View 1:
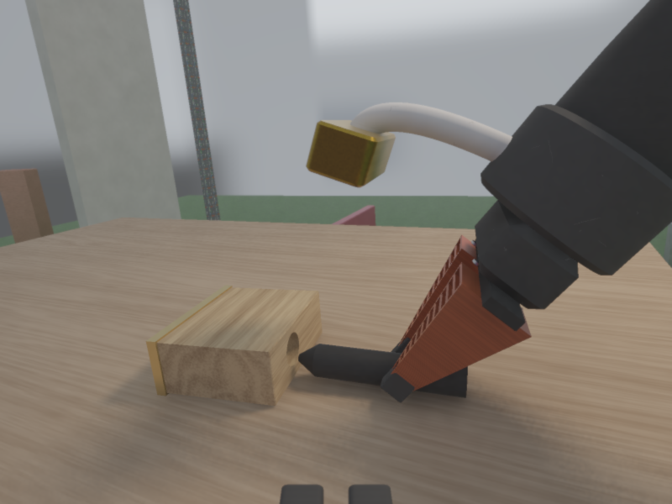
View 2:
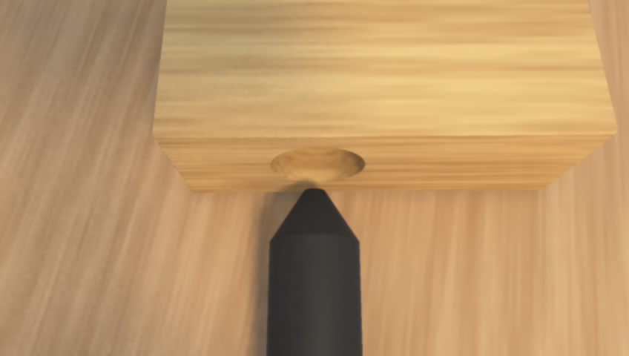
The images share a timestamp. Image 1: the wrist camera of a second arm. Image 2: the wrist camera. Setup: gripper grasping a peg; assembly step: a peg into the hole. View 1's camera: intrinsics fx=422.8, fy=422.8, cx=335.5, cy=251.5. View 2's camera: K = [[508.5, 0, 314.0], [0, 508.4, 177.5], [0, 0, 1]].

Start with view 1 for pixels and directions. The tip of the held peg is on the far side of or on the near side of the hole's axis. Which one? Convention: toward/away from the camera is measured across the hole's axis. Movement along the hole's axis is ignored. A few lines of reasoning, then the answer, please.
View 1: tip at [299, 357], hole at [293, 349]
View 2: tip at [314, 191], hole at [317, 166]
Let g be the gap along the axis, d the offset away from view 1's camera, and s the offset downward in view 1
s ≈ 4.8 mm
In view 1 it looks 4.5 mm out along the axis: 0.93 g + 0.36 d = 4.5
In view 2 it looks -0.8 mm across the axis (right is positive): 0.85 d - 0.53 s = -0.8
Solving: g = 4.0 mm, d = 2.1 mm
Final answer: Far side

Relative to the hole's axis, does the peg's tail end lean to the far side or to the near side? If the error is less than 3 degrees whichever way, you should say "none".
none

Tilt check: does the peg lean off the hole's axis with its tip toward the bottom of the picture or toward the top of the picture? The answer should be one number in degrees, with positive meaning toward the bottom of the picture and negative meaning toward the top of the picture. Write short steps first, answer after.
Tip at [299, 357]
50 mm back along its center line: [379, 368]
If it were straight, that would be at [379, 364]
The difference has a component of 3.7 px toward the bottom of the picture
At about 1.77 px/mm, that's 3.7 / 1.77 = 2.1 mm
Its tail end leans asin(2.1 / 50) = 2° that way, so its tip points toward the top of the picture
Final answer: -2
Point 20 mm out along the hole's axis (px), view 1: [323, 351]
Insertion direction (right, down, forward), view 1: [-0.96, -0.01, 0.27]
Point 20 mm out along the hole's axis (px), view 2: [318, 256]
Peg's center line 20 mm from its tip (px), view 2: [314, 280]
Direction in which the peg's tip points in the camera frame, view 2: [0.00, -0.95, 0.30]
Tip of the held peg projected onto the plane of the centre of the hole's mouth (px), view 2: [314, 174]
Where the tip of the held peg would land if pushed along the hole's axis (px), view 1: [293, 357]

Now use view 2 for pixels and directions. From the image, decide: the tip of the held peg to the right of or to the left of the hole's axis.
Left

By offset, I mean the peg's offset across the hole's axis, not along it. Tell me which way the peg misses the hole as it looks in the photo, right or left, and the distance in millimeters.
Left, 0.8 millimeters
